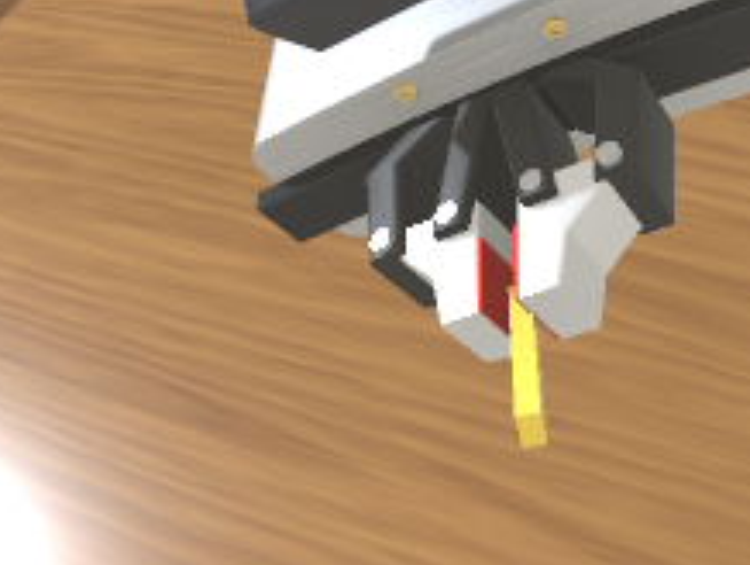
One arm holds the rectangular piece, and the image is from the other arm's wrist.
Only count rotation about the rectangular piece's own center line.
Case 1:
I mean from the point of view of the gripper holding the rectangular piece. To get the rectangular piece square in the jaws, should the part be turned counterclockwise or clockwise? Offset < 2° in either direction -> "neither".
Clockwise
